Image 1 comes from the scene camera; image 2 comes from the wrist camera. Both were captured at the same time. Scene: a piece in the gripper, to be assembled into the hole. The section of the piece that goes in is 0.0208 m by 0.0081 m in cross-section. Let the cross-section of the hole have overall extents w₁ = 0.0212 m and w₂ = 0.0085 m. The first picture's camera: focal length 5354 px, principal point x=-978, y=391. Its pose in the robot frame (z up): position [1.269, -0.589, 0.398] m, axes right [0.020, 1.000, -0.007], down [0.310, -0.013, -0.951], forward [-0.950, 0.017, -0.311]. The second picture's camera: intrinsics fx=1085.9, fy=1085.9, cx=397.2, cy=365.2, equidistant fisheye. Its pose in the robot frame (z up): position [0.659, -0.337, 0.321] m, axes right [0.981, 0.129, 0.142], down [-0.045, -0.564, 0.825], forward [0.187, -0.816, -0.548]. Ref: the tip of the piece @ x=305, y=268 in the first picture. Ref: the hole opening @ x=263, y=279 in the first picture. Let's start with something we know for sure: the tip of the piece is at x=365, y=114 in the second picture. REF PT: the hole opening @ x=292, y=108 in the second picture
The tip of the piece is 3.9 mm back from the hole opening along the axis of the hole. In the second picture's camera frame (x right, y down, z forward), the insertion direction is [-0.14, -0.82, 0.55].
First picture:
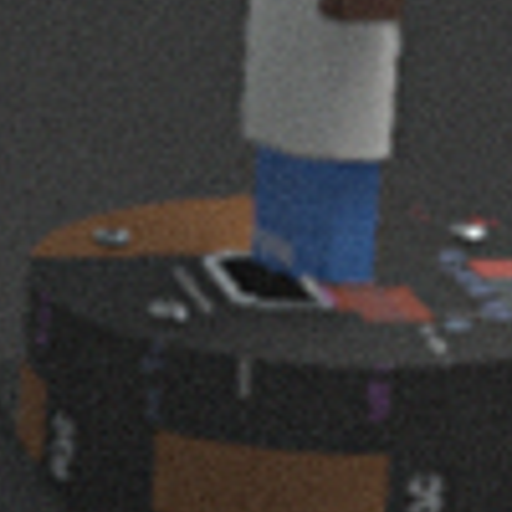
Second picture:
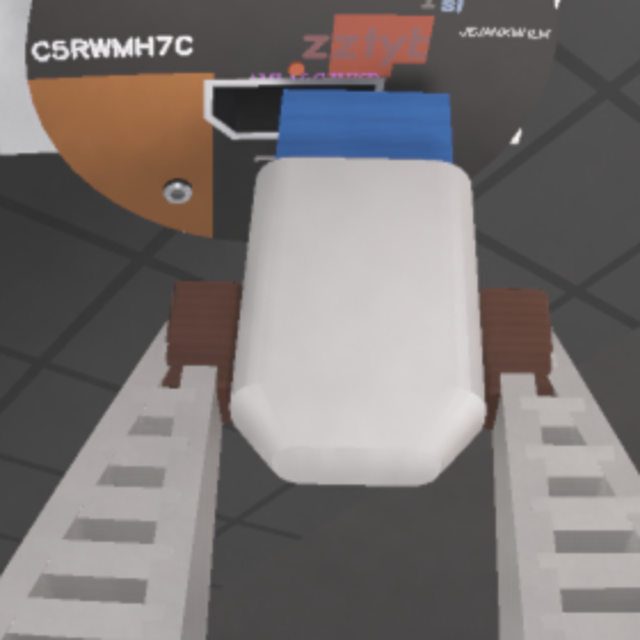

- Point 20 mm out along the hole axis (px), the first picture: x=274, y=113
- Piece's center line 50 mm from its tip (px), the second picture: x=357, y=444
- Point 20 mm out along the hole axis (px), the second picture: x=306, y=221
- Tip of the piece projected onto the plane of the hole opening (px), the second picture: x=361, y=94
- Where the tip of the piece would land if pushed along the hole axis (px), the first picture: x=303, y=301
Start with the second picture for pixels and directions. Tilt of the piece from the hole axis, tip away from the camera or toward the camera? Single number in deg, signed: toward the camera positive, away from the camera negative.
-3.8
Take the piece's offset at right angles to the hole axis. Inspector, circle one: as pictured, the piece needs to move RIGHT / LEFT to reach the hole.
Left
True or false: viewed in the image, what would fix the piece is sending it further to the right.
False
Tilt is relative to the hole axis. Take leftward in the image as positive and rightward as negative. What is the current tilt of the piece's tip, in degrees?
-7.8°
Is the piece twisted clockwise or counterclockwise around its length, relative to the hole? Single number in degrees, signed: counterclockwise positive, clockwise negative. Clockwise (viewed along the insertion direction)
4.8
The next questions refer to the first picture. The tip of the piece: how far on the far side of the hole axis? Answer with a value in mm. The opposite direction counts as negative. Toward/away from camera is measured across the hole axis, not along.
-8.0
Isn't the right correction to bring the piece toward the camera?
No
